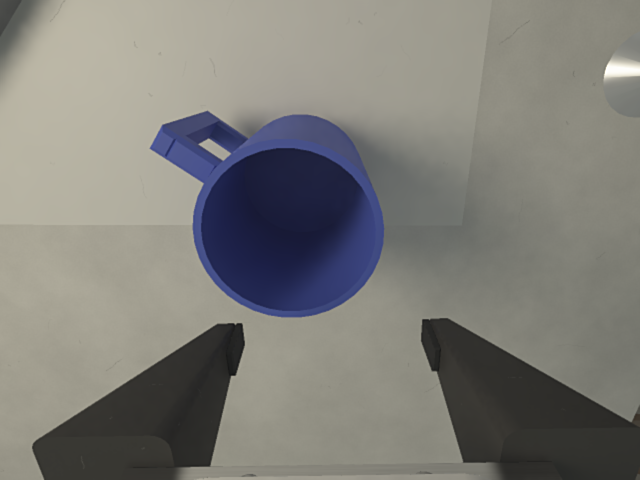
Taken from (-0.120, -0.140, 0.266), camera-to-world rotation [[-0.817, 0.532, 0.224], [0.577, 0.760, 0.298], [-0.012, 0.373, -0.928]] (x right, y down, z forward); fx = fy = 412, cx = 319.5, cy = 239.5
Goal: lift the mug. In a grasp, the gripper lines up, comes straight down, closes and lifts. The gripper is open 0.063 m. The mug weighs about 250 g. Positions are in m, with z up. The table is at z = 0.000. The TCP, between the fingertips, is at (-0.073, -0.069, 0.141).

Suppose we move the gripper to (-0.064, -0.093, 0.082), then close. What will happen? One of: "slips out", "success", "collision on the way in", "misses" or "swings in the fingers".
collision on the way in

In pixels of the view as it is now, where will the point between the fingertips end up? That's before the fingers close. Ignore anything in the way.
(285, 235)

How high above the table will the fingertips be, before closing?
0.082 m
